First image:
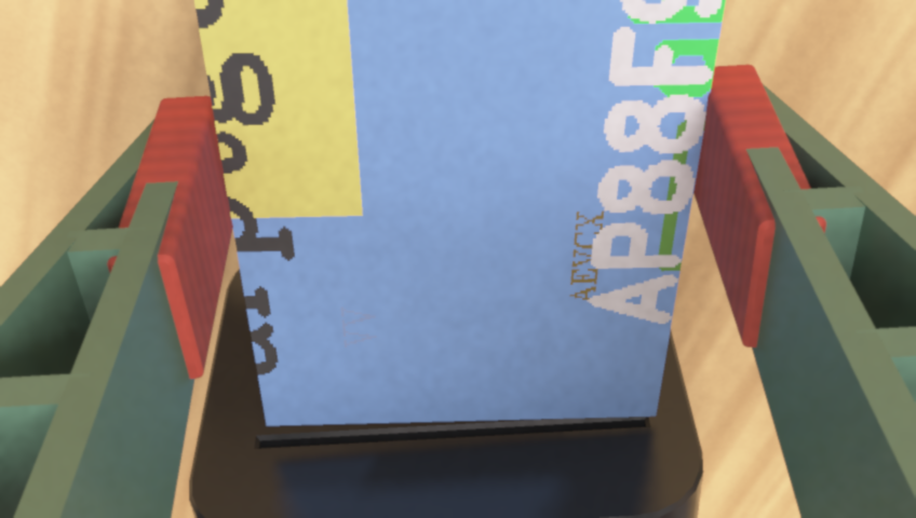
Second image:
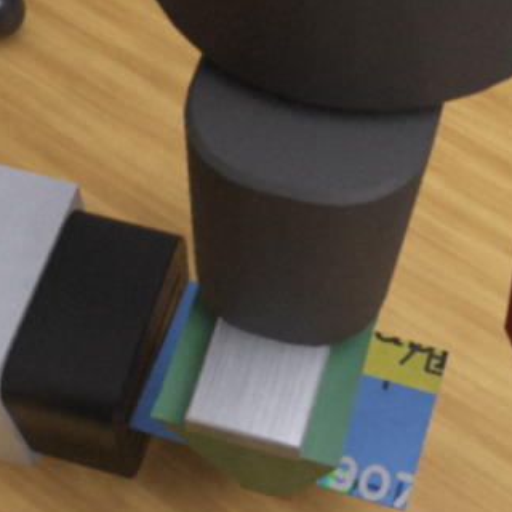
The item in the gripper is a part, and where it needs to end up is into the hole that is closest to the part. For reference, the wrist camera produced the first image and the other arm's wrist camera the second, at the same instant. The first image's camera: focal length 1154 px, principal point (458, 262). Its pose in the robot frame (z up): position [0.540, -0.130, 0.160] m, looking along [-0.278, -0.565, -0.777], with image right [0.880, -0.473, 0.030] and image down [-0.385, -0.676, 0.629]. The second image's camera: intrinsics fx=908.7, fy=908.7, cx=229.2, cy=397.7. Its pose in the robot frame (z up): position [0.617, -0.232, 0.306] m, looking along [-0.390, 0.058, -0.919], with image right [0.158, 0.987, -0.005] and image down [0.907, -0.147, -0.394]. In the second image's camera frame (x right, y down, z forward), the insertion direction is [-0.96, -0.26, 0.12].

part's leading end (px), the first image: (461, 419)
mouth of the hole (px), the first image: (451, 431)
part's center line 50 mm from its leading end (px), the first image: (461, 120)
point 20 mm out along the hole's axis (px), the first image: (443, 326)
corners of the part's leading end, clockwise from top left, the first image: (277, 421), (644, 412), (645, 417), (276, 426)
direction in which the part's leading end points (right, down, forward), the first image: [0.00, 0.75, 0.66]
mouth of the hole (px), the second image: (153, 345)
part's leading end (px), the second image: (160, 350)
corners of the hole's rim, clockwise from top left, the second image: (178, 274), (179, 277), (126, 420), (126, 418)
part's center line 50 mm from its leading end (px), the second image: (312, 395)
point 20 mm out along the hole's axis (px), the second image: (214, 361)
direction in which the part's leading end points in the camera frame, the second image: [-0.94, -0.28, 0.17]
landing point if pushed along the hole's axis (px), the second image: (152, 348)
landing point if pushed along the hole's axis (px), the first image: (462, 432)
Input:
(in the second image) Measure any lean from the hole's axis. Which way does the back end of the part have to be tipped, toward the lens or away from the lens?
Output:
Away from the lens
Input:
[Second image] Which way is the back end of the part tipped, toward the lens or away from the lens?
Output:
Toward the lens
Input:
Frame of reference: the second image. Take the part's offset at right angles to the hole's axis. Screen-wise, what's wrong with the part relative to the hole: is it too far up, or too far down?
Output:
It's too far down on the screen.
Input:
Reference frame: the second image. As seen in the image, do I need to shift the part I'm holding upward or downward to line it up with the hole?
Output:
upward
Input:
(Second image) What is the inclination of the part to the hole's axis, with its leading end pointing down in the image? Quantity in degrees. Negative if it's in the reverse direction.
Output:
-1
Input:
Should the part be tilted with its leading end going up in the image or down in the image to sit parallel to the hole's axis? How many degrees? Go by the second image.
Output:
down, 1°
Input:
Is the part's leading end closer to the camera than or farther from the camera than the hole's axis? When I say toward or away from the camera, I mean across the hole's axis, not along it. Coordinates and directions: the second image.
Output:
closer
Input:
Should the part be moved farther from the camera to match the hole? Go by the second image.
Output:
Yes
